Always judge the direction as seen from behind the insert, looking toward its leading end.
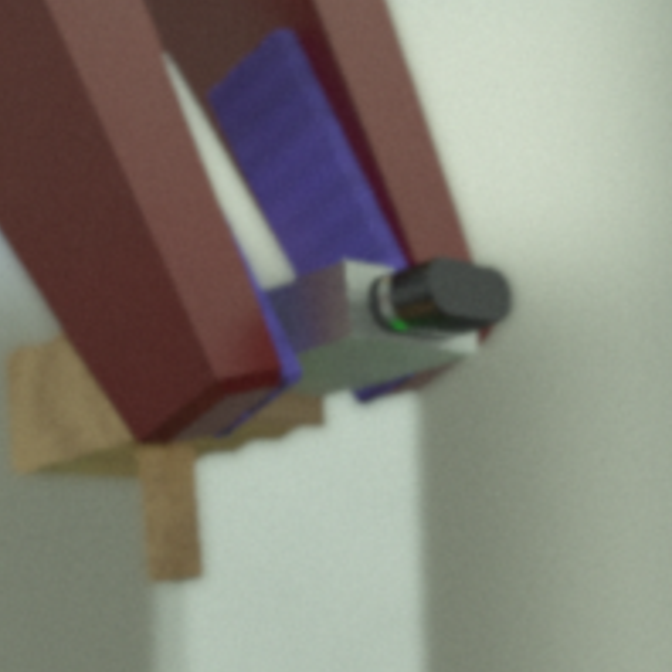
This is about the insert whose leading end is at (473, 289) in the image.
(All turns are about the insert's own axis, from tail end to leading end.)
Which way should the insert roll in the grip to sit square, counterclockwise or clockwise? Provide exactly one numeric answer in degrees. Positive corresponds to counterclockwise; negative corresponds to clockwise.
-13.0
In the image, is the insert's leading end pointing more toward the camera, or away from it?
toward
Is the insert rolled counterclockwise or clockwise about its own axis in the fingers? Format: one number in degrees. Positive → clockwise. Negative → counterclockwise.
-13.0
